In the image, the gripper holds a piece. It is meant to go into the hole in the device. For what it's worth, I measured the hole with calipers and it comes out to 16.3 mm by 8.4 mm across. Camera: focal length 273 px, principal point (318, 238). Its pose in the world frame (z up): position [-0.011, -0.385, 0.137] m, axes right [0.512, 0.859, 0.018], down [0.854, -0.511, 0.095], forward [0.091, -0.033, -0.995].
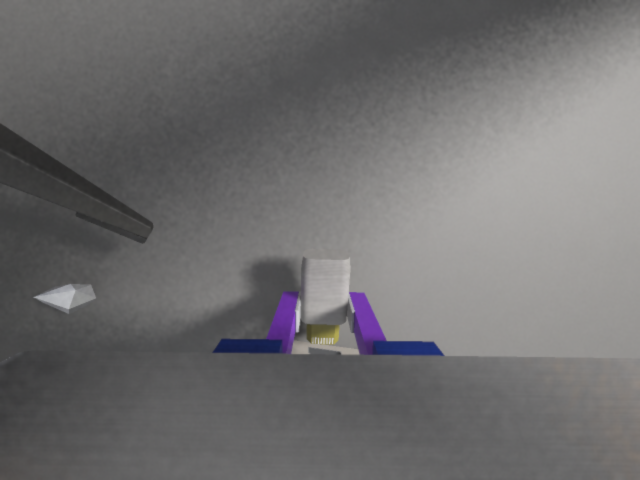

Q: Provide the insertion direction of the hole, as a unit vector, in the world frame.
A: [0.77, -0.64, 0.00]

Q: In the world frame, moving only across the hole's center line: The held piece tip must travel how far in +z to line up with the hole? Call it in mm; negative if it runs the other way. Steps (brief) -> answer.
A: Move right ≈ 2.5 mm, along [0.63, 0.76, 0.12]
Move away from the camera ≈ 2.6 mm, along [0.08, 0.09, -0.99]
z: 2.5 × 0.12 + 2.6 × -0.99 = -2.3 mm
So: -2.3

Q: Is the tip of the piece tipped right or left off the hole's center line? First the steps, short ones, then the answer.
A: Tip at (322, 339)
30 mm back along its center line: (324, 284)
If it were straight, that would be at (332, 279)
The difference has a component of 6.0 px left
At about 2.16 px/mm, that's 6.0 / 2.16 = 2.8 mm
Its back end leans asin(2.8 / 30) = 5° that way, so its tip points right
So: right

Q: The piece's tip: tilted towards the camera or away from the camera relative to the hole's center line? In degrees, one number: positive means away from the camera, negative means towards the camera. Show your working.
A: If it were straight, the piece would be seen about 65° from end-on
It's seen about 50° from end-on
Its back end leans 65 - 50 = 15° towards the camera, so its tip points away from the camera
So: 15

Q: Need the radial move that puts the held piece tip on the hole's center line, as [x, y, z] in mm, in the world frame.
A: [1.8, 2.1, -2.3]
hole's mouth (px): (325, 353)
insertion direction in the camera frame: [-0.15, 0.98, 0.09]
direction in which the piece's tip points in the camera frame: [-0.03, 0.94, 0.34]
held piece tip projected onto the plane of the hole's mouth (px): (319, 355)
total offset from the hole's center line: 3.6 mm
